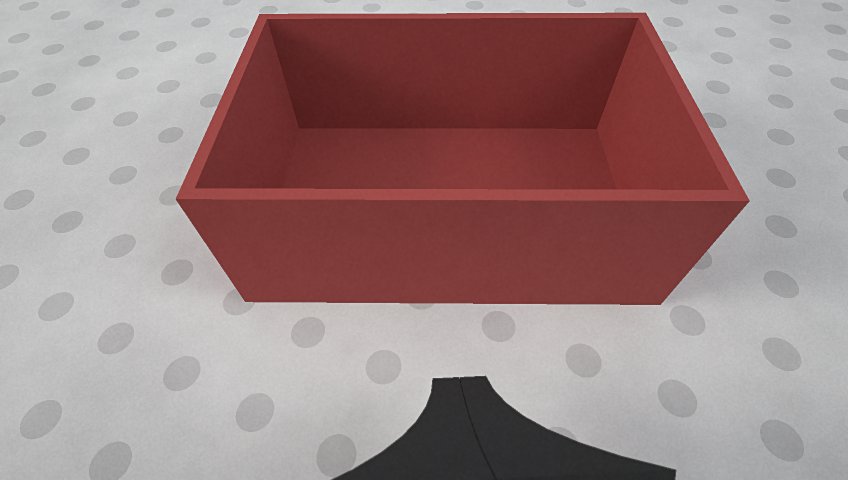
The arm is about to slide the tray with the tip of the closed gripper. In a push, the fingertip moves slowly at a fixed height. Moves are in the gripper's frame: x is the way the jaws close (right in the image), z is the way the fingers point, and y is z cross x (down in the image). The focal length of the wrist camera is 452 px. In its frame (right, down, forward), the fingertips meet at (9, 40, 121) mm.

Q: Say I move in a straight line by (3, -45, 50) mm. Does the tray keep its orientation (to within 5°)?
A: Yes.
